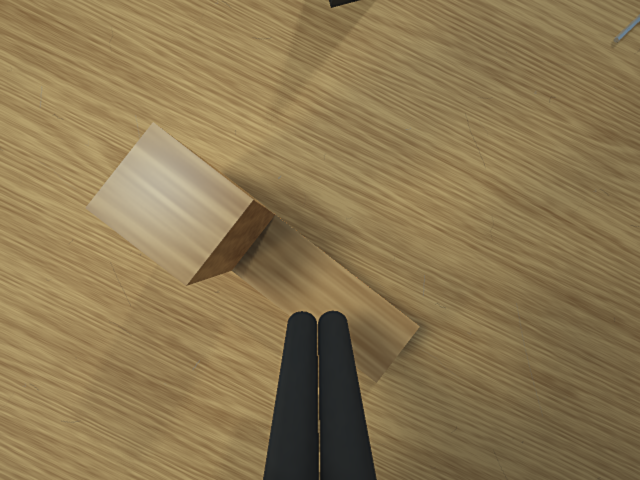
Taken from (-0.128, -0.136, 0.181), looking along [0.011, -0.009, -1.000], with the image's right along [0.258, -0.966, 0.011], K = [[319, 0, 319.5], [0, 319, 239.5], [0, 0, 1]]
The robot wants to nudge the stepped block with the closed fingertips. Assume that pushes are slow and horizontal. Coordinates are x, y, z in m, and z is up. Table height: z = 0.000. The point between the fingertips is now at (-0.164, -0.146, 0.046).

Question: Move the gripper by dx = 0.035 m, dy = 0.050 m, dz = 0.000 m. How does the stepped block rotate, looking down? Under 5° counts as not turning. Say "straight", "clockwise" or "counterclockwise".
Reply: straight

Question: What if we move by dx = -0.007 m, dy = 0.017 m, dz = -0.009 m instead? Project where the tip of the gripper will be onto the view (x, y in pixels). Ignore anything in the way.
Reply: (277, 331)

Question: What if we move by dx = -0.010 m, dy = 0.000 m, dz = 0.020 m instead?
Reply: (310, 374)
